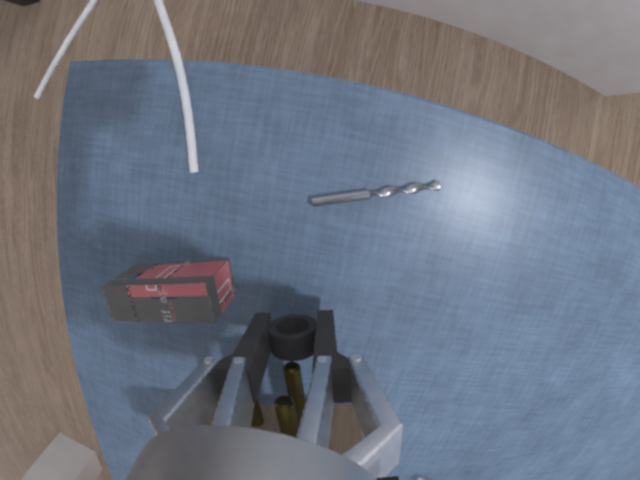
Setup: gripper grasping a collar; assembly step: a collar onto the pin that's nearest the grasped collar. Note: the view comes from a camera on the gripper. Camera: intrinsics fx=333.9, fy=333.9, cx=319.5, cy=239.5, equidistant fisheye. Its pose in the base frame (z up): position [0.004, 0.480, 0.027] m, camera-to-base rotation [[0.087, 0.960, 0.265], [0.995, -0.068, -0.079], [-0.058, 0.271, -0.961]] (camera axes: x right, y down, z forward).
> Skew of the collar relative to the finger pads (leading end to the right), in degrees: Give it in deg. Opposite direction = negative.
0

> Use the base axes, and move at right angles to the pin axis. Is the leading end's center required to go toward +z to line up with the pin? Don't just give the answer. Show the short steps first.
Move to the right ≈ -4.0 mm, along [0.00, 0.98, -0.21]
Move further from the camera ≈ -3.7 mm, along [0.00, -0.21, -0.98]
z: -4.0 × -0.21 + -3.7 × -0.98 = 4.5 mm
Final answer: yes

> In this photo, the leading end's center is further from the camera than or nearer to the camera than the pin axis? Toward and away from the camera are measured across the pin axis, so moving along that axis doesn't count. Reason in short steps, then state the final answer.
Leading end at (295, 347), pin at (291, 365)
Gap along the axis ≈ 10.2 mm
Pushed straight on, it lands at (297, 361)
Its miss has a component of 3.5 px further from the camera
Scale that way ≈ 0.94 px/mm
Offset = 3.5 / 0.94 = 3.7 mm
Final answer: further

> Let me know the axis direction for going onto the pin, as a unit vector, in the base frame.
[1.00, 0.00, 0.00]

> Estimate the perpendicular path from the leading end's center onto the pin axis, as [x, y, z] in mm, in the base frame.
[0.0, -3.2, 4.5]
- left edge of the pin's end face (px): (284, 366)
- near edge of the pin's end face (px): (291, 369)
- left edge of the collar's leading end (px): (271, 350)
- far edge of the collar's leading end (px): (293, 335)
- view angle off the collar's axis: 58 degrees
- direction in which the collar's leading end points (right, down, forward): [0.07, 0.97, 0.25]
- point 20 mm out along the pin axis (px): (286, 338)
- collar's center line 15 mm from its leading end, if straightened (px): (292, 326)
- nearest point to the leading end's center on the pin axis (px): (289, 352)
